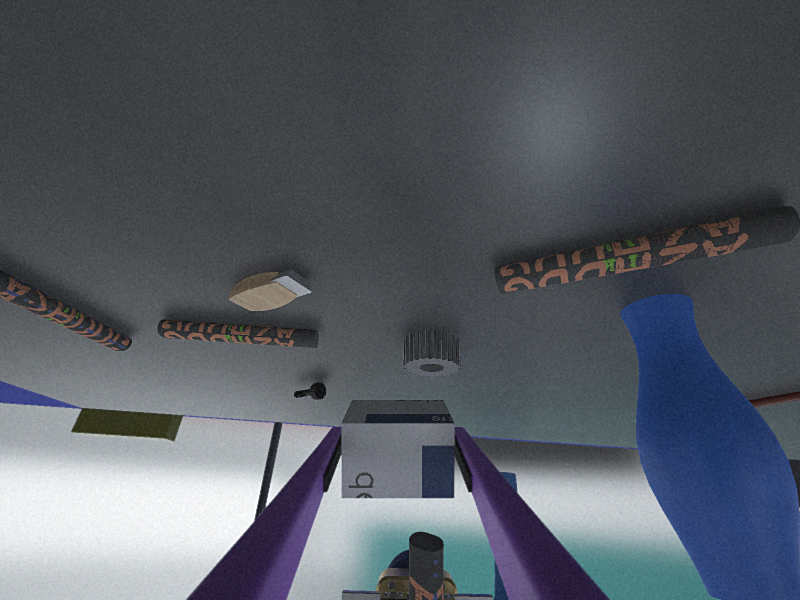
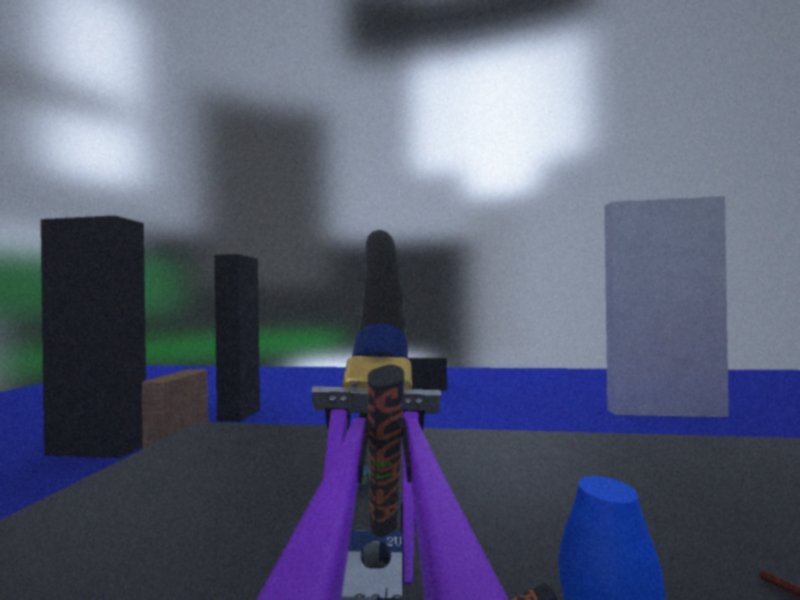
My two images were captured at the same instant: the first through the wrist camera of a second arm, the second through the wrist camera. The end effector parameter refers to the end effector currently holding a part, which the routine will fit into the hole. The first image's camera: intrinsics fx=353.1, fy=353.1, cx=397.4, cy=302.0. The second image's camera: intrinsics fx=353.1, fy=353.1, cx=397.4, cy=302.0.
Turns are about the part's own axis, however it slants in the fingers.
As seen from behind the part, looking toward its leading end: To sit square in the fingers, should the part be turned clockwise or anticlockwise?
clockwise
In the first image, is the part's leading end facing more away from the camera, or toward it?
toward
